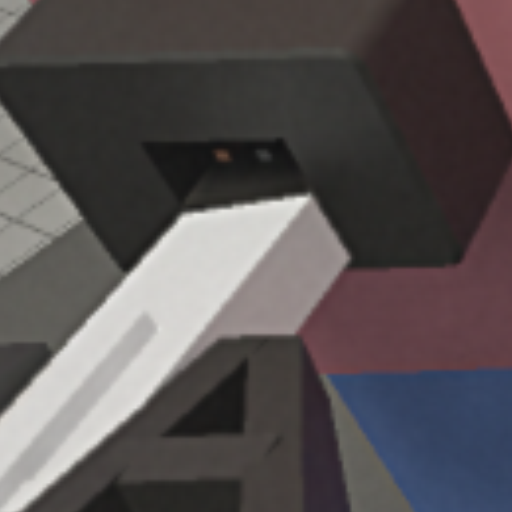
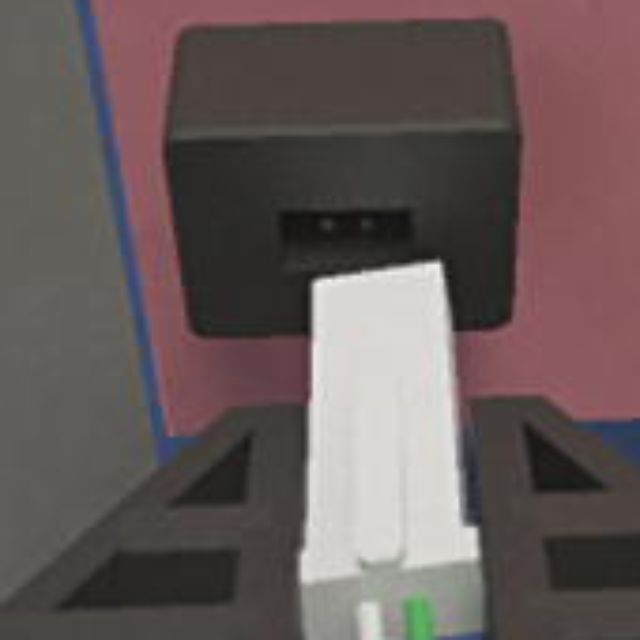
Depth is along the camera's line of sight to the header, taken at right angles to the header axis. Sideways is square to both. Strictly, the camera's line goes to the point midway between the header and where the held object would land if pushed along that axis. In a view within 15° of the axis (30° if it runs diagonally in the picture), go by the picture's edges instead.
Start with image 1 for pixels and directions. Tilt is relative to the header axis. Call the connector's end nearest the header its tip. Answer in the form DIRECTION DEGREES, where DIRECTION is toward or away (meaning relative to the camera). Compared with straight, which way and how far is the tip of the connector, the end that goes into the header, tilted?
away 6

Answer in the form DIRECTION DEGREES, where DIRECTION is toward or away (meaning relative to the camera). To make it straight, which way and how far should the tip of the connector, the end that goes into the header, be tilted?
toward 6

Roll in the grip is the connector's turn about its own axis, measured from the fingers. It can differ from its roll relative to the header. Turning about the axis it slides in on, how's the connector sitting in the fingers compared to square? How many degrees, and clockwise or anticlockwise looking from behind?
8 degrees anticlockwise

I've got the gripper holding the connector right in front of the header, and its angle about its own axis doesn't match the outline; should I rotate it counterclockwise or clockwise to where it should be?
Rotate it 8° clockwise.

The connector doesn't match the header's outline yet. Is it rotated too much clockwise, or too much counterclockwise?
It's rotated too much counterclockwise.

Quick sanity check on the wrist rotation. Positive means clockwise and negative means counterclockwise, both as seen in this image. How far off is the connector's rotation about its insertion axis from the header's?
-8°

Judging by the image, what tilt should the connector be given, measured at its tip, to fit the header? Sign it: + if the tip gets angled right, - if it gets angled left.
-5°

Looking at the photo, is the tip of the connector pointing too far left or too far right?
It's pointing too far right.

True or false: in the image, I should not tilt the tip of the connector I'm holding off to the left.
False

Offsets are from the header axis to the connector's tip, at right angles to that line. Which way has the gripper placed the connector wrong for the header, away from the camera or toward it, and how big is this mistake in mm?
Away from the camera, 1 mm.

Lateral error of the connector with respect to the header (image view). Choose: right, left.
Right

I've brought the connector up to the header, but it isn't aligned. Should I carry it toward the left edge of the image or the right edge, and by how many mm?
The left edge, 4 mm
